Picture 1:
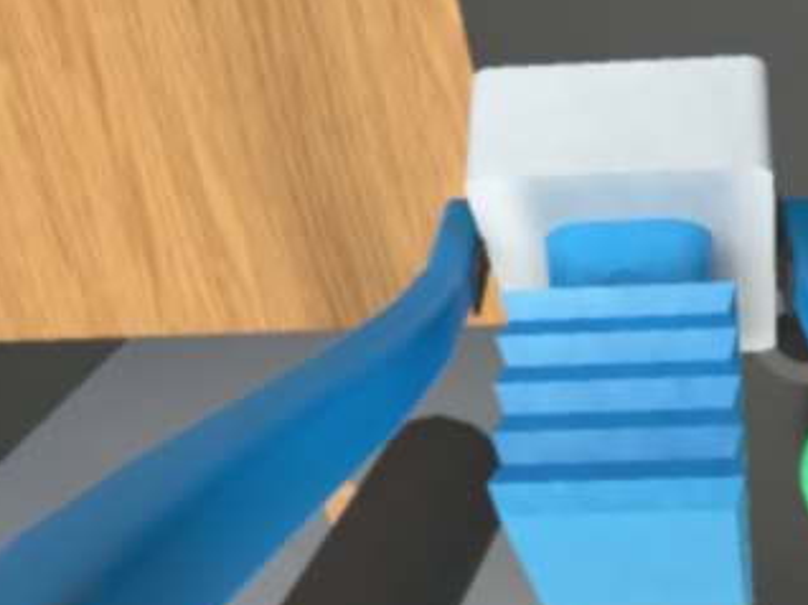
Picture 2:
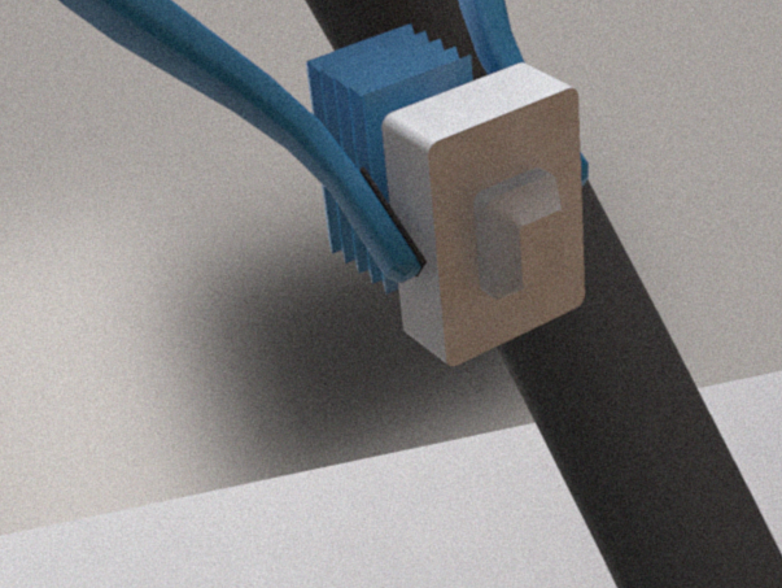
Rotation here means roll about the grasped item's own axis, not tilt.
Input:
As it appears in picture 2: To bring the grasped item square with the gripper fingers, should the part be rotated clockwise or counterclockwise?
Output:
Counterclockwise

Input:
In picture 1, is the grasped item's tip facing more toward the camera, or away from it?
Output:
Away
